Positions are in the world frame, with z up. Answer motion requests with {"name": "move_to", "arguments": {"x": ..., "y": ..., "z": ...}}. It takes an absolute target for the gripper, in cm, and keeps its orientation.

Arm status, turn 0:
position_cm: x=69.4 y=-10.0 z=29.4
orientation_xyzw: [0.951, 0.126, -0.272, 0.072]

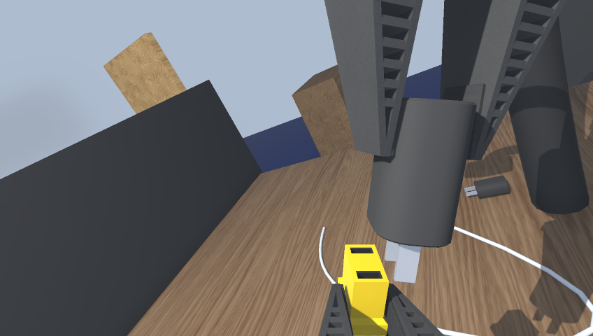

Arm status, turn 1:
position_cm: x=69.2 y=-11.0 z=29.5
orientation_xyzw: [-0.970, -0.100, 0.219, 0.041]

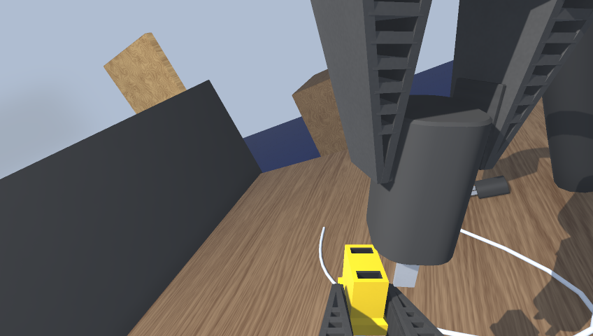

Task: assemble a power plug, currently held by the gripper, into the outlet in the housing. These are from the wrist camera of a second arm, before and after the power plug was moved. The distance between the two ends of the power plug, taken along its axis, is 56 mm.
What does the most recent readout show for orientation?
[-0.970, -0.100, 0.219, 0.041]
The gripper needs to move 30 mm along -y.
{"name": "move_to", "arguments": {"x": 69.2, "y": -14.0, "z": 29.5}}
